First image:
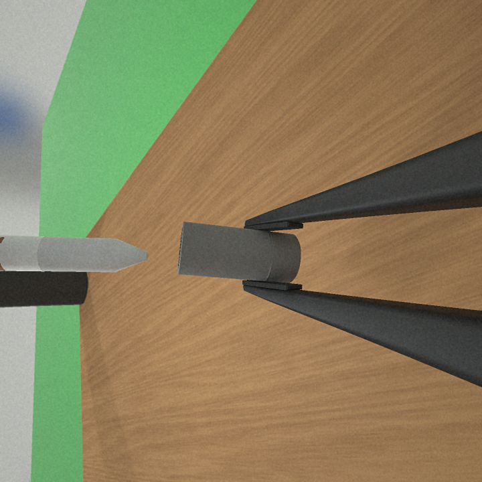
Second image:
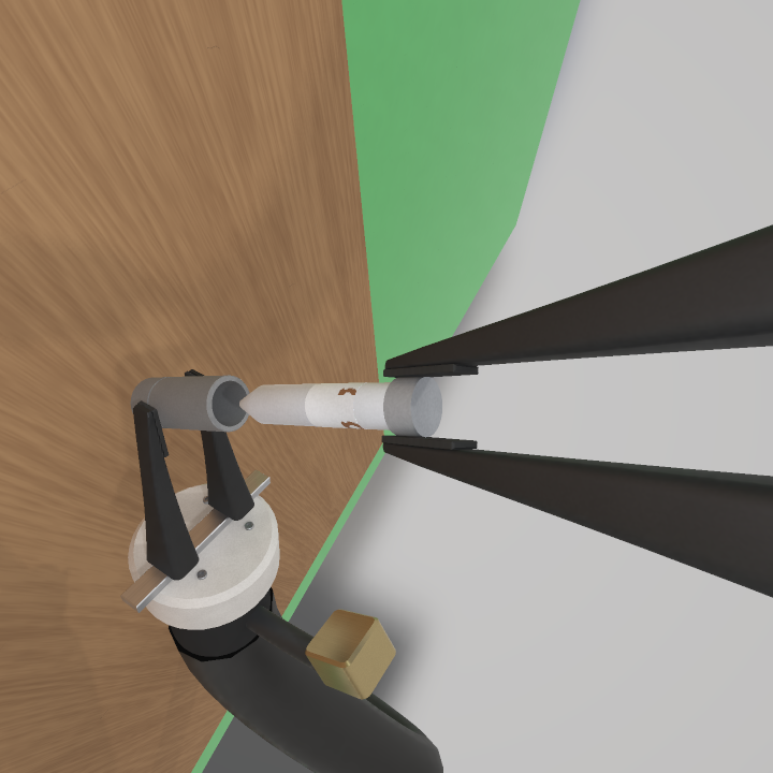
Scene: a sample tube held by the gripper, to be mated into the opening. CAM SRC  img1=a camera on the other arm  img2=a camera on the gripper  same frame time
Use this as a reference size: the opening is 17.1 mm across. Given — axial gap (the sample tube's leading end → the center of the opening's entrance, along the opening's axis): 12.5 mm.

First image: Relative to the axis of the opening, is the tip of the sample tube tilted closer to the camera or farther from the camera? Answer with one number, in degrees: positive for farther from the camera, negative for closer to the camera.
-3
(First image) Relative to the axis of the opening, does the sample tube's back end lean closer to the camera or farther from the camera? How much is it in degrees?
3° farther
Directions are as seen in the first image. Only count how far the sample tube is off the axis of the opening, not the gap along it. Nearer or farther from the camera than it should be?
farther
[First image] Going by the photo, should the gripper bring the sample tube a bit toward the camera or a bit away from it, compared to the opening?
A bit toward the camera, 2.9 mm.
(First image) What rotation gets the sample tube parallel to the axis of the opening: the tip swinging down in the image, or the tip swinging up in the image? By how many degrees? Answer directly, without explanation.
4° down
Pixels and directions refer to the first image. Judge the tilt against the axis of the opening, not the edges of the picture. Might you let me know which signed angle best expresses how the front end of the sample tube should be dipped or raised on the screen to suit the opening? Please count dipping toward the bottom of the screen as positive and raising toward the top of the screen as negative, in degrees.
+4°
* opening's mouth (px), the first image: [180, 247]
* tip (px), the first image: [147, 256]
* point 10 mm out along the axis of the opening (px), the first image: [154, 245]
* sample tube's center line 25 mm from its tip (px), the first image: [79, 254]
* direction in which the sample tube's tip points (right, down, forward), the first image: [0.99, 0.03, 0.16]
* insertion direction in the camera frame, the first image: [0.97, 0.10, 0.21]
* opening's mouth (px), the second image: [230, 403]
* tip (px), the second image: [243, 403]
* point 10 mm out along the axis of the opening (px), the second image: [249, 403]
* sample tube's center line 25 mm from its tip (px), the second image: [292, 404]
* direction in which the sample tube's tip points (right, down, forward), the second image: [-0.80, 0.01, 0.59]
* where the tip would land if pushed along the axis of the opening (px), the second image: [218, 403]
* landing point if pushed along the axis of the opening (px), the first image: [178, 258]
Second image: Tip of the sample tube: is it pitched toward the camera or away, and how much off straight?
Away, 5°
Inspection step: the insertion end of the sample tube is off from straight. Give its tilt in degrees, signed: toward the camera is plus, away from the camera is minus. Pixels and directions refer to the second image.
-5°
